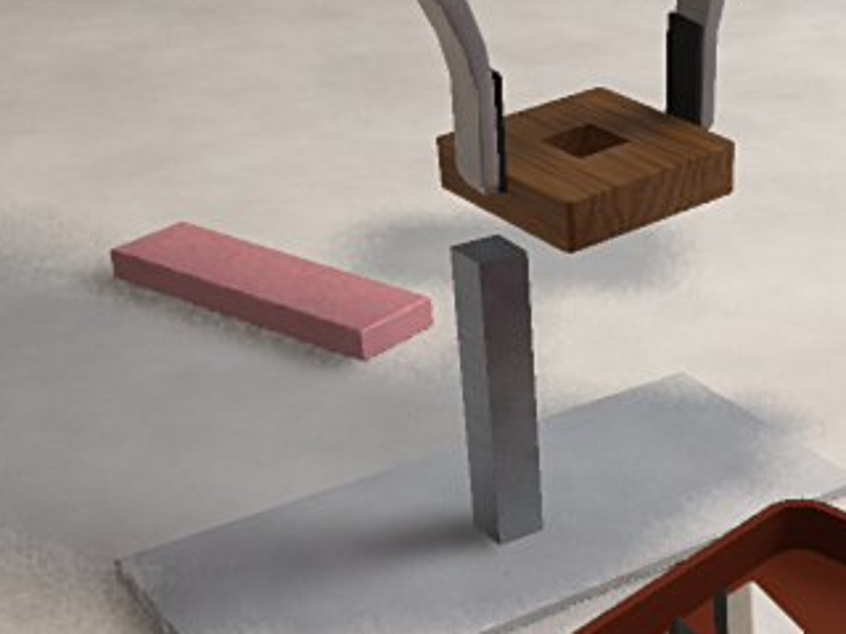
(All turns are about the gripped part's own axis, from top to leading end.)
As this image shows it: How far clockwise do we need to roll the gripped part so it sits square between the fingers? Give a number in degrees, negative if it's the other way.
+5
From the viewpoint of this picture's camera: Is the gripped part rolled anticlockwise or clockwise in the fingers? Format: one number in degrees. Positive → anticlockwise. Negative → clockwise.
+5
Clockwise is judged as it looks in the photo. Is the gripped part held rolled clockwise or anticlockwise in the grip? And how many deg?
anticlockwise, 5°
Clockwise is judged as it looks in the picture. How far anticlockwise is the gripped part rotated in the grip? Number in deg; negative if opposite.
+5
